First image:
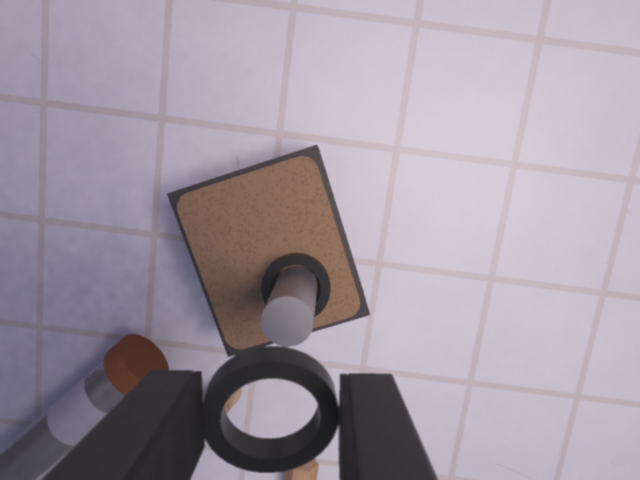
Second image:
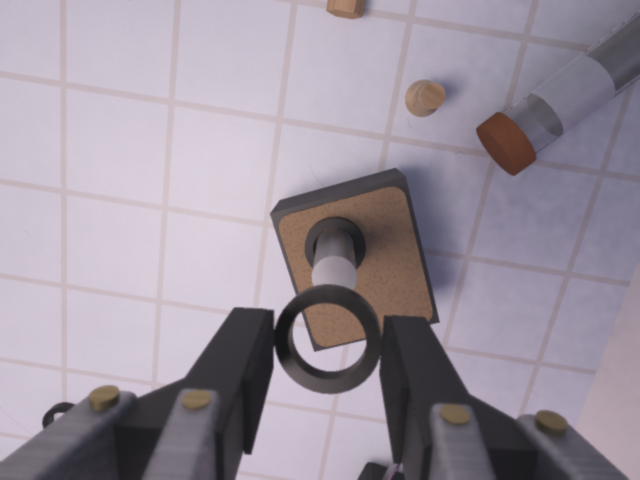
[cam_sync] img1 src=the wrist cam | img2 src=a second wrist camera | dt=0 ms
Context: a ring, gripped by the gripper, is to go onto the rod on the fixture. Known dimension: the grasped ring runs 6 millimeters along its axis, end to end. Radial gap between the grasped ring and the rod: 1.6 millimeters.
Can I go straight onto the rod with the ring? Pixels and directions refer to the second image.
Not yet. Swing the ring's tail end 6.3 degrees to the right and 10.0 degrees away from the viewer, pivoting on its leading end. Then guide it straight on.
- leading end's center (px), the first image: [271, 401]
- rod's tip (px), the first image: [287, 321]
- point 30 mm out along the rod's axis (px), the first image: [275, 364]
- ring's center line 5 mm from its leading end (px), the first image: [271, 418]
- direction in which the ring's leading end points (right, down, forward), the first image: [-0.09, -0.33, 0.94]
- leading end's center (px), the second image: [329, 335]
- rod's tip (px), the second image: [334, 277]
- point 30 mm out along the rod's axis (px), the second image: [333, 312]
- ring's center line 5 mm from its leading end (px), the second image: [327, 341]
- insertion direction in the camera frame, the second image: [0.04, -0.27, 0.96]
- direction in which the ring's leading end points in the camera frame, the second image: [0.15, -0.09, 0.98]
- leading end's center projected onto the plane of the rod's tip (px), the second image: [331, 275]
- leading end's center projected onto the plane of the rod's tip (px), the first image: [290, 324]
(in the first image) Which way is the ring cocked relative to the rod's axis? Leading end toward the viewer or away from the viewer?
toward
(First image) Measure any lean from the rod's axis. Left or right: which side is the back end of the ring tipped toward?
Right
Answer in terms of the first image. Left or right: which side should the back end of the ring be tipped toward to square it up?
Left
